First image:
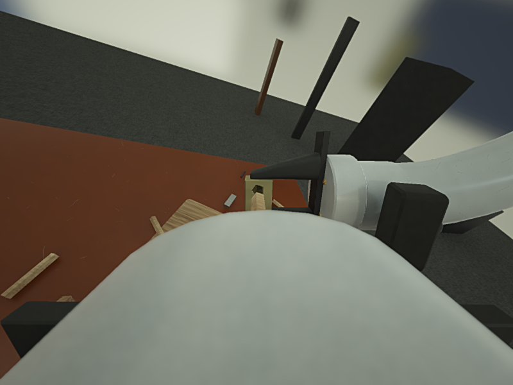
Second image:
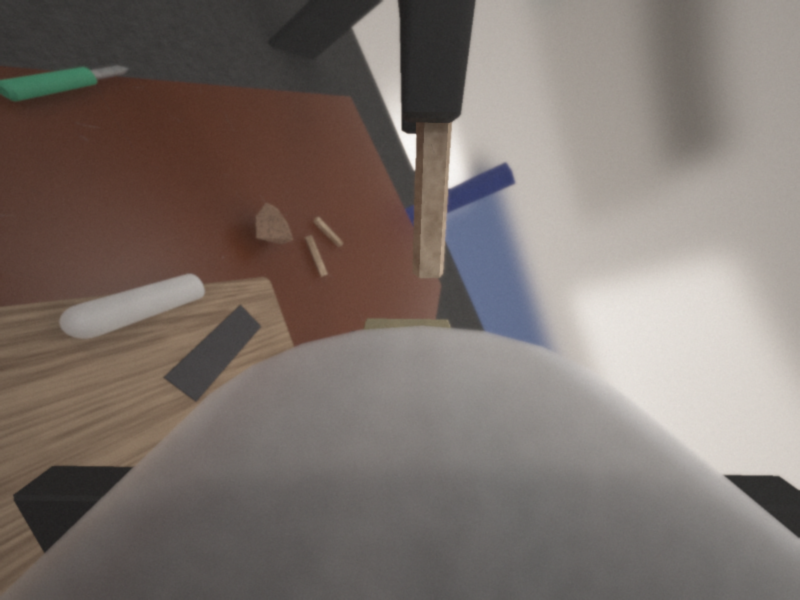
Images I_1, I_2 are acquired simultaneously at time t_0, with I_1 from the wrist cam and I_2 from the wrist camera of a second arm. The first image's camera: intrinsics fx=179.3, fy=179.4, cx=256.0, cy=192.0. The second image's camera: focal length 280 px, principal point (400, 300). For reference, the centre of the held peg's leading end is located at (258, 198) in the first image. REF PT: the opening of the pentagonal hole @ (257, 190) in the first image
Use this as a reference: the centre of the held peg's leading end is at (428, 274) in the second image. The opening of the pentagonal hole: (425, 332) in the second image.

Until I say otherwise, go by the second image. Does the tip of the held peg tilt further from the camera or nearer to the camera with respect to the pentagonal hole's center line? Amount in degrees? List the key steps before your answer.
If it were straight, the held peg would be seen about 76° from end-on
It's seen about 76° from end-on
Its tail end leans 76 - 76 = 0°
=> 0 degrees
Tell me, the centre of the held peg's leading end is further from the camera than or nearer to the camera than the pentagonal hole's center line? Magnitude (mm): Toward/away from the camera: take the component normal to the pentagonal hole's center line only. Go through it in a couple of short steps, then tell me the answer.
The second image: tip at (428, 274), pentagonal hole at (425, 332)
The first image: tip at (258, 198), pentagonal hole at (257, 190)
Let g be the gap along the axis, d the offset away from the second image's camera, and s the offset to the right in the second image
s ≈ 0.0 mm
In the second image it looks 19.1 mm out along the axis: 0.9 g + 0.43 d = 19.1
In the first image it looks 0.0 mm across the axis (right is positive): -0.99 d + 0.15 s = 0.0
Solving: g = 21.2 mm, d = 0.0 mm
=> 0.0 mm
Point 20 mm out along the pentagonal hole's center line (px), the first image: (258, 197)
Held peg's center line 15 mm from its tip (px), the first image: (258, 204)
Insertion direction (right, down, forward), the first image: [0.00, -0.31, 0.95]
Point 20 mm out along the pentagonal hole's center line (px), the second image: (428, 278)
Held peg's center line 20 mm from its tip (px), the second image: (430, 211)
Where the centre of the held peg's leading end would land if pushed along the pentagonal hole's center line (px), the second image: (425, 332)
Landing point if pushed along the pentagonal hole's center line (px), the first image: (257, 190)
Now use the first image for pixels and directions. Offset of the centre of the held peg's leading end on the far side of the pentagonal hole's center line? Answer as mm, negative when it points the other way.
0.0
